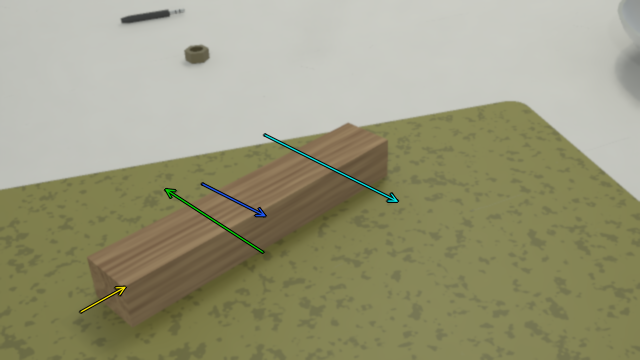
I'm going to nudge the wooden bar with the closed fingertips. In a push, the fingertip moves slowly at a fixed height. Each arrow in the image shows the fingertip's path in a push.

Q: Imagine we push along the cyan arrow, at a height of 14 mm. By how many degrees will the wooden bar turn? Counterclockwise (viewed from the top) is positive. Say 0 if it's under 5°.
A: -40
